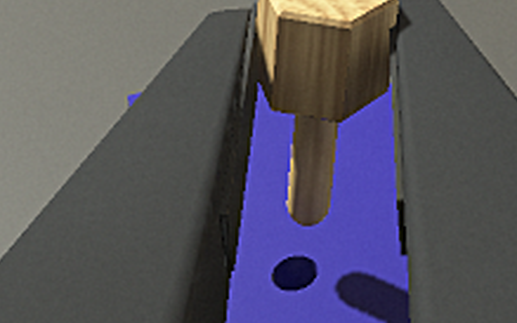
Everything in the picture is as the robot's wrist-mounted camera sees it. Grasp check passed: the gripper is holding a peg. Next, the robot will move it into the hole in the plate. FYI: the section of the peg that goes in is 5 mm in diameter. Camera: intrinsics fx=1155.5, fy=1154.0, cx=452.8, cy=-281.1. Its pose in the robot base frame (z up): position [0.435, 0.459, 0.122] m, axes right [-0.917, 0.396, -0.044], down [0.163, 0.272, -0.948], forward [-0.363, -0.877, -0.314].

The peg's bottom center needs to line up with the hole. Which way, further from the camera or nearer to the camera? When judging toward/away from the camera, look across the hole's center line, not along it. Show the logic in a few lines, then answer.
Bottom at x=307, y=220, hole at x=294, y=273
Gap along the axis ≈ 6.2 mm
Pushed straight in, it lands at x=311, y=263
Its miss has a component of 6.6 px further from the camera
Scale that way ≈ 6.39 px/mm
Offset = 6.6 / 6.39 = 1.0 mm
Final answer: nearer
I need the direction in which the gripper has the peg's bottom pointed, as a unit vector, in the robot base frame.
[0.15, -0.04, -0.99]
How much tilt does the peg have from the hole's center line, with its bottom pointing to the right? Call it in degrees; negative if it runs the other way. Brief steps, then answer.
Bottom at x=307, y=220
20 mm back along its center line: x=321, y=71
If it were straight, that would be at x=292, y=73
The difference has a component of 29.0 px to the right
At about 9.18 px/mm, that's 29.0 / 9.18 = 3.2 mm
Its tail end leans asin(3.2 / 20) = 9° that way, so its bottom points to the left
Final answer: -9
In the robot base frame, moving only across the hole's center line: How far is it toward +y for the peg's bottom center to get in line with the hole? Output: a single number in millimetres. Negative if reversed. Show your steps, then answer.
Move to the right ≈ -2.1 mm, along [-0.98, 0.20, 0.00]
Move further from the camera ≈ -1.0 mm, along [-0.20, -0.98, 0.00]
y: -2.1 × 0.2 + -1.0 × -0.98 = 0.6 mm
Final answer: 0.6
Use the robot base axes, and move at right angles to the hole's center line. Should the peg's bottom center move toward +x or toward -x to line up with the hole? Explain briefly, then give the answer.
Move to the right ≈ -2.1 mm, along [-0.98, 0.20, 0.00]
Move further from the camera ≈ -1.0 mm, along [-0.20, -0.98, 0.00]
x: -2.1 × -0.98 + -1.0 × -0.2 = 2.3 mm
Final answer: +x
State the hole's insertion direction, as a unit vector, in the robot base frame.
[0.00, 0.00, -1.00]
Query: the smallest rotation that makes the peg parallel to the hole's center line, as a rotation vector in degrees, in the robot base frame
[3, 9, 0]
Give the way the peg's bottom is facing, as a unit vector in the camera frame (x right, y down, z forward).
[-0.11, 0.95, 0.29]
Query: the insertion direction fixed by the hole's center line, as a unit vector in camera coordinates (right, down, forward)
[0.04, 0.95, 0.31]
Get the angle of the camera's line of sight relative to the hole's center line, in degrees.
47°
